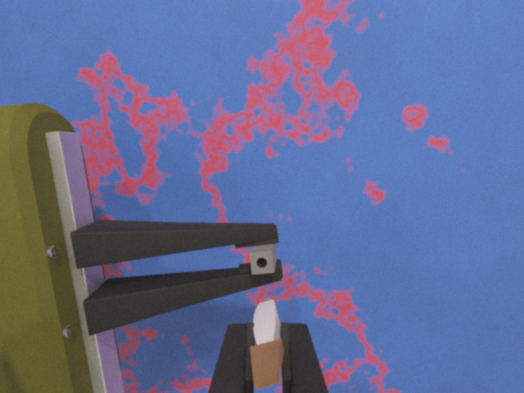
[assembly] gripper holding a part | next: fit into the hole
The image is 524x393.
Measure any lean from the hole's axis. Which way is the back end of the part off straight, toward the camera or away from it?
Toward the camera, by 5.7°.
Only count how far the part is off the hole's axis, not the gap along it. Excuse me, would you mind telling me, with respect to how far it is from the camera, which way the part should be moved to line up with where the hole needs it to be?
Nearer the camera
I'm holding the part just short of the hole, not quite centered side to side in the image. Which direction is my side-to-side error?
Rightward.
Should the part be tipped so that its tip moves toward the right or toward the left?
Its tip should move toward the right.
